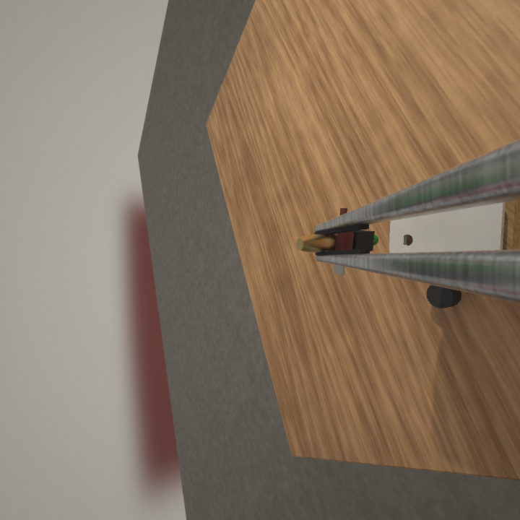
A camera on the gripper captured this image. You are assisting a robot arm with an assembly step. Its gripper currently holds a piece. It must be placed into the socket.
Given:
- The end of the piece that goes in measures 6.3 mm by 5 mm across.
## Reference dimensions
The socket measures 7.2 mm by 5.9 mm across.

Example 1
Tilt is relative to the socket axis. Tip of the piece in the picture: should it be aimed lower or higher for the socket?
lower

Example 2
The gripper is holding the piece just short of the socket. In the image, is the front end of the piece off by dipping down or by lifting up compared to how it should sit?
up

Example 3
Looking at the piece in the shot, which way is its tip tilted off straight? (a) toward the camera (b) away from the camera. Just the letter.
b

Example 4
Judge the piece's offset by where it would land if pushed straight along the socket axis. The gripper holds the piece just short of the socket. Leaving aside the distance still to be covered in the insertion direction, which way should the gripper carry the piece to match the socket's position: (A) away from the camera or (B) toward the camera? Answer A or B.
B

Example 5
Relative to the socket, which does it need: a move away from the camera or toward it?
toward
